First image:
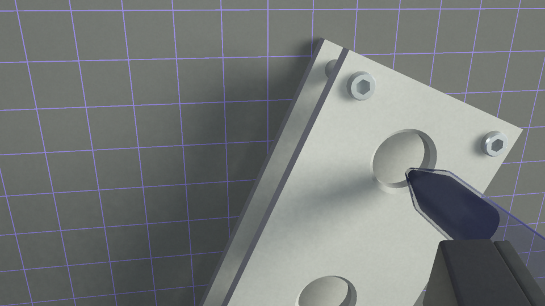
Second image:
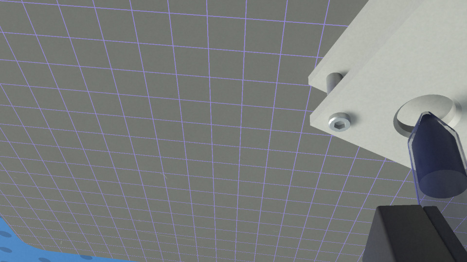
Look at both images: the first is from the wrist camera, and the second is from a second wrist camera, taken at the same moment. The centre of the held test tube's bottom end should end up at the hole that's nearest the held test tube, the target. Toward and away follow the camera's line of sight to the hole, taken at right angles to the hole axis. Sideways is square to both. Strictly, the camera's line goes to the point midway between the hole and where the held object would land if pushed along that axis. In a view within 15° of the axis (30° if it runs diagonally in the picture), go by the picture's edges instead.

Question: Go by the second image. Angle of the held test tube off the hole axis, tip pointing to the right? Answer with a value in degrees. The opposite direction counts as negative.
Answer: 3
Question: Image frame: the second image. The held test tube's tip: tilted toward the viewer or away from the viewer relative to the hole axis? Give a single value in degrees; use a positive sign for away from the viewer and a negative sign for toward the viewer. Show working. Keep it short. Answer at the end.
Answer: Tip at [426, 115]
30 mm back along its center line: [450, 215]
If it were straight, that would be at [463, 221]
The difference has a component of 7.9 px toward the viewer
At about 2.76 px/mm, that's 7.9 / 2.76 = 2.9 mm
Its back end leans asin(2.9 / 30) = 6° that way, so its tip points away from the viewer
So: 6
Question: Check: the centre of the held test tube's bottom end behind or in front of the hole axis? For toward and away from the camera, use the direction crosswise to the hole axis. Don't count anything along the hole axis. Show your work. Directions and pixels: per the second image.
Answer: The second image: tip at [426, 115], hole at [426, 117]
The first image: tip at [410, 172], hole at [403, 162]
Let g be the gap along the axis, d the offset away from the second image's camera, and s the offset to the right in the second image
s ≈ 0.1 mm
In the second image it looks -0.6 mm out along the axis: 0.73 g + 0.69 d = -0.6
In the first image it looks 2.6 mm out along the axis: 0.57 g - 0.79 d - 0.24 s = 2.6
Solving: g = 1.4 mm, d = -2.3 mm
So: In front
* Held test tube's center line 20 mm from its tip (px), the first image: [468, 220]
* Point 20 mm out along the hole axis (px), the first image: [451, 203]
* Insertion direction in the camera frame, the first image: [-0.17, -0.36, 0.92]
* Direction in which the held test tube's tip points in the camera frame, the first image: [-0.26, -0.40, 0.88]
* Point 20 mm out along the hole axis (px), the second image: [448, 181]
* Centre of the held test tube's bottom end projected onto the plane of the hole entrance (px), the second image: [424, 111]
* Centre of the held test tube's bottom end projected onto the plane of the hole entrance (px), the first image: [407, 170]
